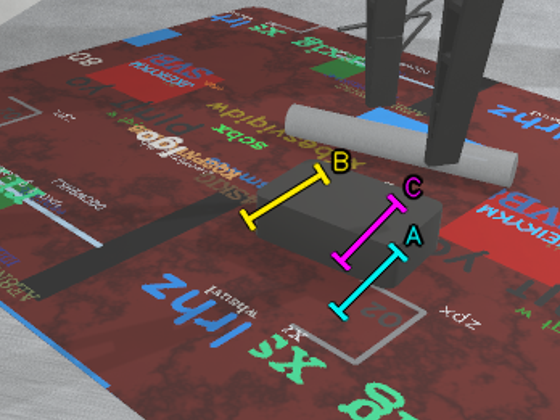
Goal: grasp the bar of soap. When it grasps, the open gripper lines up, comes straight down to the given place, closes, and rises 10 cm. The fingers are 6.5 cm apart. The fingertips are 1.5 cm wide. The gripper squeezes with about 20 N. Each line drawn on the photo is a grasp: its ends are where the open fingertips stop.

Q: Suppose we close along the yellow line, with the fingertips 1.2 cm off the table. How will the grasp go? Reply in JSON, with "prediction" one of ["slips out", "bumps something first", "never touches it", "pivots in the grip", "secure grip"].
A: {"prediction": "secure grip"}
